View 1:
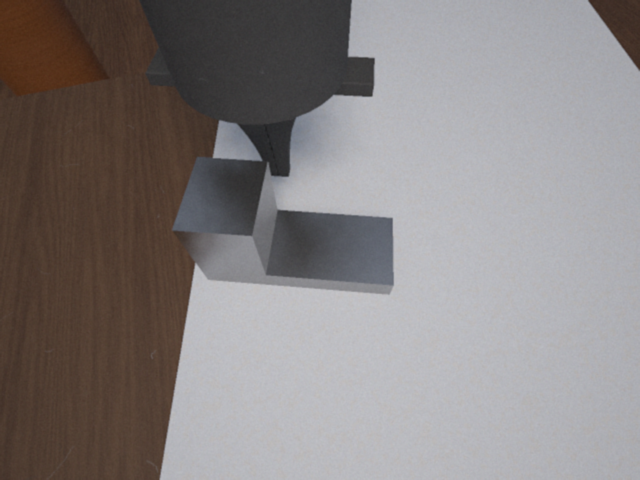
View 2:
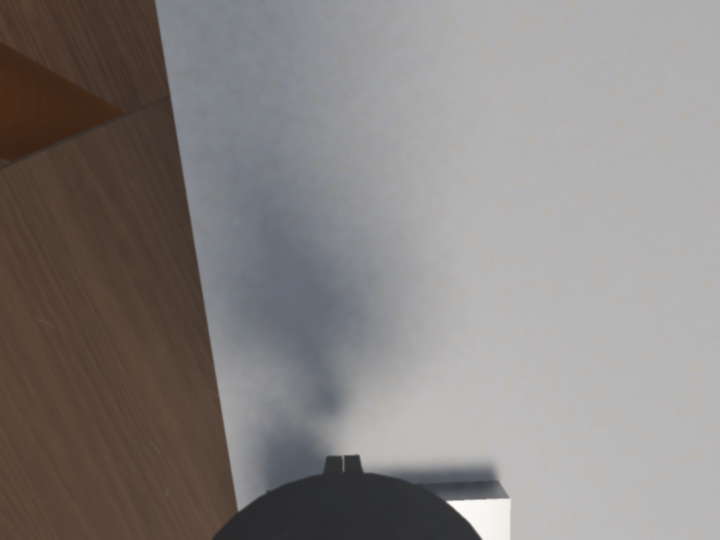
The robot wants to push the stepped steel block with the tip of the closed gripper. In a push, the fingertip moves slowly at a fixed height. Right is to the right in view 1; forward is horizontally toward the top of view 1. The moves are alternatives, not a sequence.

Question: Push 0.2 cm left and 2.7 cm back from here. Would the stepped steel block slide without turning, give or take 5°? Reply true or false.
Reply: true

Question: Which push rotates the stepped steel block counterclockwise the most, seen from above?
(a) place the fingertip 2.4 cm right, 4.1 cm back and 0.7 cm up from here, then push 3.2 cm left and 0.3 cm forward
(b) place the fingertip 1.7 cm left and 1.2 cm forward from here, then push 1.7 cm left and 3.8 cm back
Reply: (b)

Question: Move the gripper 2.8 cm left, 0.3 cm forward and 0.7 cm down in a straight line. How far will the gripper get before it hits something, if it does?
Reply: All the way
